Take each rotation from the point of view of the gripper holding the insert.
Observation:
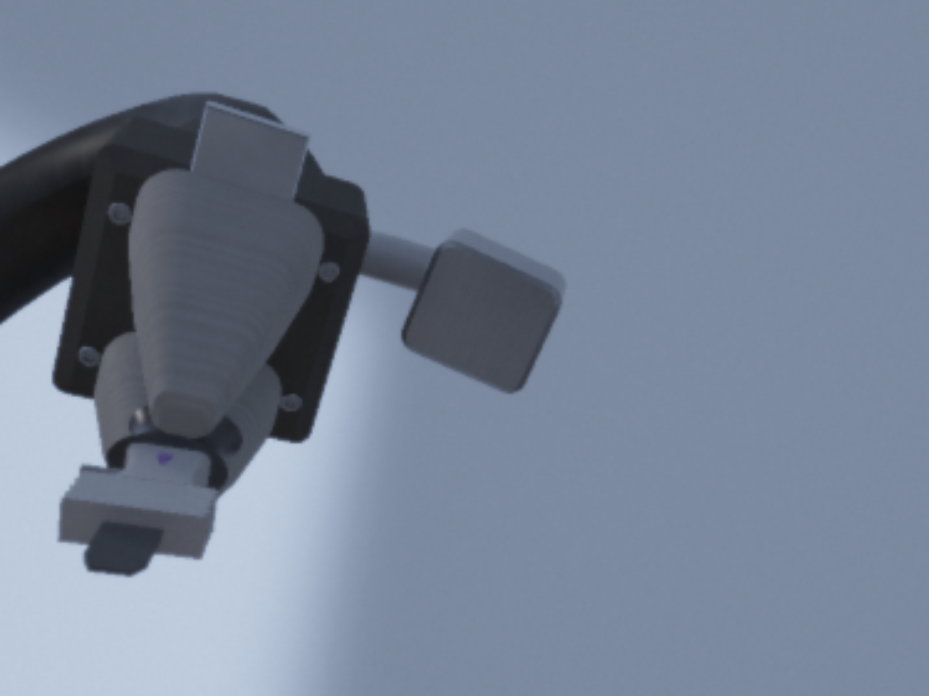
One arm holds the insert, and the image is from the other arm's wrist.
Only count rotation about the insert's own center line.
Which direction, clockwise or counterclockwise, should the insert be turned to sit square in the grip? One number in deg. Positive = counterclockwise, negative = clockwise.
+7
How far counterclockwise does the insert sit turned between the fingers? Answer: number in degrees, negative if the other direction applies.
-7
